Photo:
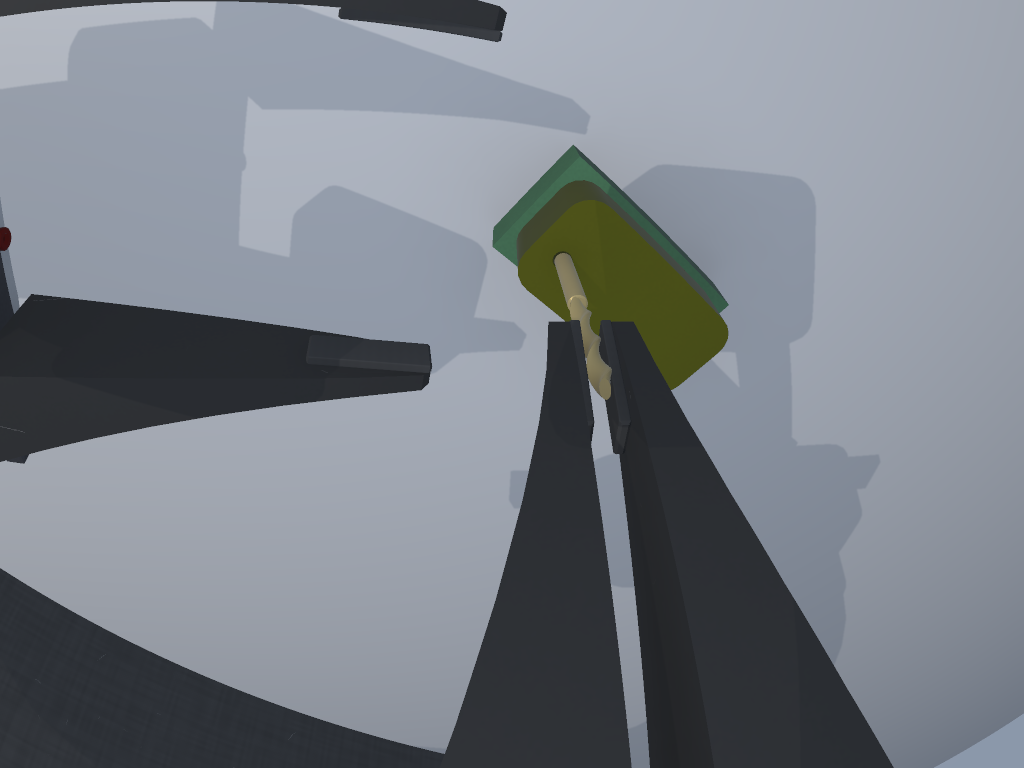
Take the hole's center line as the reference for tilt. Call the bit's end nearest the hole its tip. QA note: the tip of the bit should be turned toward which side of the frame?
Right
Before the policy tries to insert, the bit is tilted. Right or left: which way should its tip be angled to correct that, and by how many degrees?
Right, 2 degrees
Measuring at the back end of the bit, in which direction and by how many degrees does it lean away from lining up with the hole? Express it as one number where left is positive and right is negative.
-2°
